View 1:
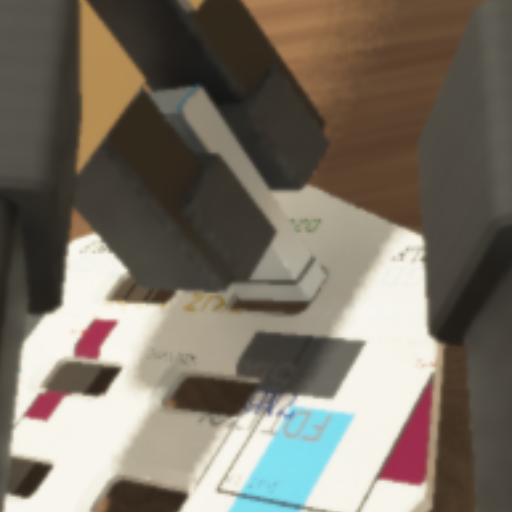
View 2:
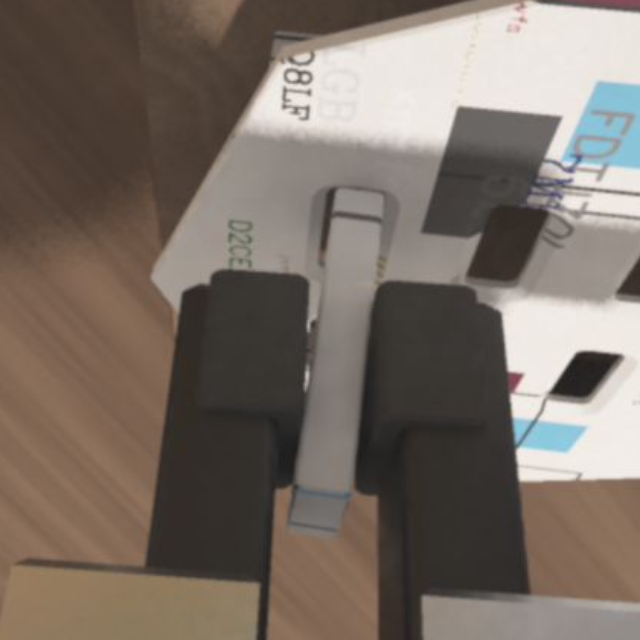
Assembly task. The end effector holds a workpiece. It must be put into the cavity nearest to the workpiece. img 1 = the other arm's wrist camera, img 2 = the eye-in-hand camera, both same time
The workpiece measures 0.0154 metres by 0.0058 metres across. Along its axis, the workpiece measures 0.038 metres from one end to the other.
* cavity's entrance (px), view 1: [269, 289]
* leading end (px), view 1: [282, 288]
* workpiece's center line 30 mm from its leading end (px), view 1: [183, 143]
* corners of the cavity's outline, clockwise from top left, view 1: [241, 270], [321, 273], [299, 309], [218, 304]
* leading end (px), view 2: [353, 227]
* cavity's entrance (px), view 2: [349, 240]
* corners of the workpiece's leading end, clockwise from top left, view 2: [336, 185], [385, 191], [367, 264], [325, 258]
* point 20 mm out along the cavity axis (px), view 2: [337, 372]
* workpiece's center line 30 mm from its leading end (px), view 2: [325, 445]
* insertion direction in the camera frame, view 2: [0.13, -0.85, 0.51]
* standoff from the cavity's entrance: 1 mm
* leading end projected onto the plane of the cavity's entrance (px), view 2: [353, 224]
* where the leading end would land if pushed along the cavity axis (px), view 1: [284, 290]
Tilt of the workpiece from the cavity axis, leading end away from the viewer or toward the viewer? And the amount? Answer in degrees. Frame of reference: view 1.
toward, 3°
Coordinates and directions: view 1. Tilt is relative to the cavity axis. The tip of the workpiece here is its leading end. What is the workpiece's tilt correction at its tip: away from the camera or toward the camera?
The tip needs 3° away from the camera.
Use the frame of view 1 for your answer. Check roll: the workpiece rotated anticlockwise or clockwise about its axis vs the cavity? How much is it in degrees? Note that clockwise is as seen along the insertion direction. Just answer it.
0°
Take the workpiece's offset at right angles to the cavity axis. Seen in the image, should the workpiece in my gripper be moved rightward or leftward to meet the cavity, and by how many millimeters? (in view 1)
Leftward, 2 mm
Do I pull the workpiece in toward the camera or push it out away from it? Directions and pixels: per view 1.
Push it out away from the camera, 3 mm.
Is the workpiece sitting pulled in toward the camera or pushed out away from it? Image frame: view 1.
Pulled in toward the camera, 3 mm.
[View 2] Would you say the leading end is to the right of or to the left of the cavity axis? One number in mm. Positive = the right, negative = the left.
0
